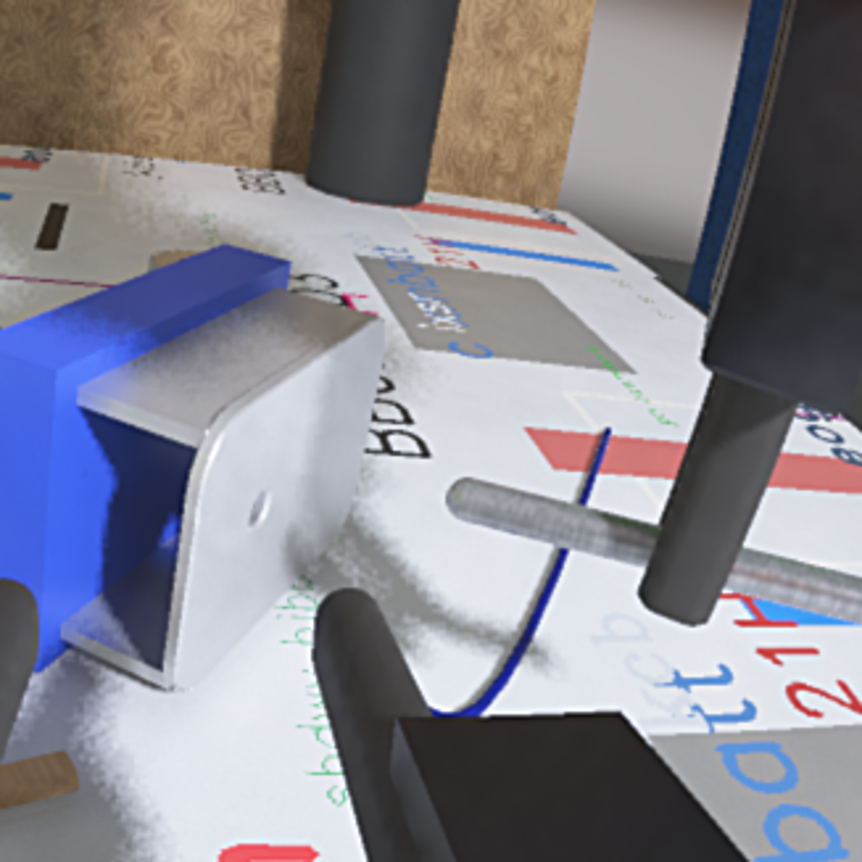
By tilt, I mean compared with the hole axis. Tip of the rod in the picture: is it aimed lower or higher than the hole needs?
lower

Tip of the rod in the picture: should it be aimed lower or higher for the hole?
higher

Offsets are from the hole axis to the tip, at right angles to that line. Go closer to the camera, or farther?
Farther.

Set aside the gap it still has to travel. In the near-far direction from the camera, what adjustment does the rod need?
Move it farther from the camera.

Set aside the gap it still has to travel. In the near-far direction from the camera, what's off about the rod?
It's too near the camera.

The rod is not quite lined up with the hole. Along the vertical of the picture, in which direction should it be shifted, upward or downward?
Downward
